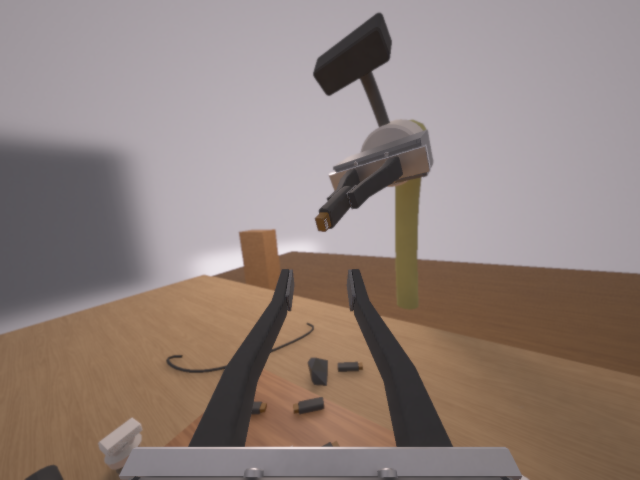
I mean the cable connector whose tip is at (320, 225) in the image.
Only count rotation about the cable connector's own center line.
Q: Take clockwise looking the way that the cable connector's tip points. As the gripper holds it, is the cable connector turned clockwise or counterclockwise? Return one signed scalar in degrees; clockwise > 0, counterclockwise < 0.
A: -12
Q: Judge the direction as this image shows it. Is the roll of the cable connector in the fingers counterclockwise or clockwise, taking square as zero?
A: clockwise
